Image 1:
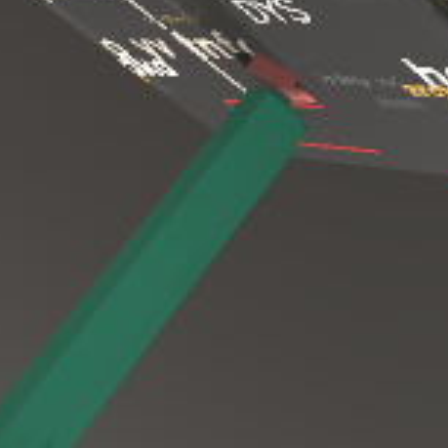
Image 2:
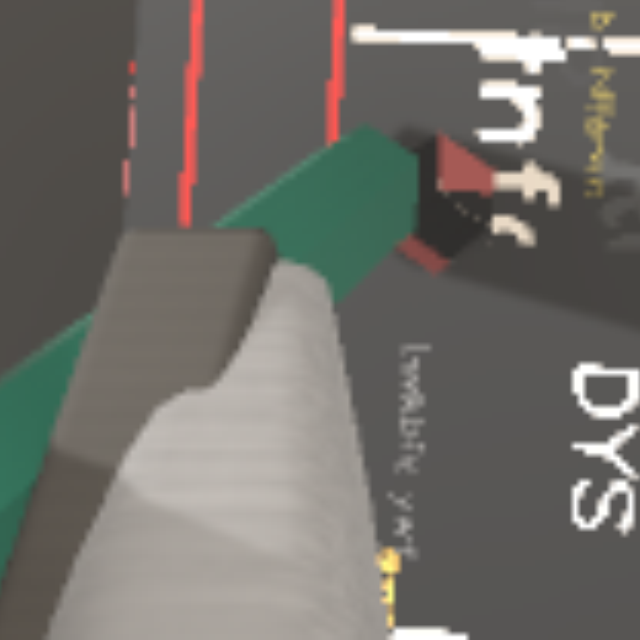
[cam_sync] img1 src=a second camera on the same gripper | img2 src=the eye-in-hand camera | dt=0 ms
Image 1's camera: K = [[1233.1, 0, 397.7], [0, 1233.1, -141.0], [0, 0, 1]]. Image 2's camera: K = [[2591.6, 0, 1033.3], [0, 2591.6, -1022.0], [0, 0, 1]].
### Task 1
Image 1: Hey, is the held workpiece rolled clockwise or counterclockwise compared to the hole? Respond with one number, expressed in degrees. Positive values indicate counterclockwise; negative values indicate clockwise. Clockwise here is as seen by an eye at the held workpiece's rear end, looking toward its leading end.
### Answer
0.8

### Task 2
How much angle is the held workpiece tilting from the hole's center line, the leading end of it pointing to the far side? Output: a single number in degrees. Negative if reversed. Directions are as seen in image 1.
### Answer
0.2

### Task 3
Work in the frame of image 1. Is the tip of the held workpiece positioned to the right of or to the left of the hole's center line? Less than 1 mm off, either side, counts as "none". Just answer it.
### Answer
right

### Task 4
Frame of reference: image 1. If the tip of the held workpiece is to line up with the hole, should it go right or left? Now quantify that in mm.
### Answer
left, 2.9 mm

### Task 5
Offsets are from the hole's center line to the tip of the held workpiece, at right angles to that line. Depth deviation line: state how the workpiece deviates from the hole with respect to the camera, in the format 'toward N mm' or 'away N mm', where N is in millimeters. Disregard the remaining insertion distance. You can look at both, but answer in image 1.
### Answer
away 3.0 mm

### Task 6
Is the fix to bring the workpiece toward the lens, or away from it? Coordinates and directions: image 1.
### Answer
Toward the lens, 3.0 mm.

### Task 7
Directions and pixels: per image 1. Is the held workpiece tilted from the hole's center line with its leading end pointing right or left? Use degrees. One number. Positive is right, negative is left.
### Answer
9.7

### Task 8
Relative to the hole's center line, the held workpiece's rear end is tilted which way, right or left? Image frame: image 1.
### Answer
left
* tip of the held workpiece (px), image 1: [280, 107]
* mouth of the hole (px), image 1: [268, 71]
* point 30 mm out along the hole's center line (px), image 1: [120, 346]
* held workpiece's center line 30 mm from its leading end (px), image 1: [91, 352]
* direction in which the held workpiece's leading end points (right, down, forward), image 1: [0.55, -0.68, 0.48]
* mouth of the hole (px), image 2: [438, 203]
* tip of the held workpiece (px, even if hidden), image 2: [363, 191]
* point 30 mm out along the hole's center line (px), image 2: [213, 385]
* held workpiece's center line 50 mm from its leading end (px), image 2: [61, 438]
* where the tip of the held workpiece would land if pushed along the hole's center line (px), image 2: [375, 182]
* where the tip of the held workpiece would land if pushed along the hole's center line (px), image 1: [288, 91]

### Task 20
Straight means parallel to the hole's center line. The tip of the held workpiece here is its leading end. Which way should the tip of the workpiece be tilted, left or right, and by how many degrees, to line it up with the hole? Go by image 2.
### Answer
Right, 8.3 degrees
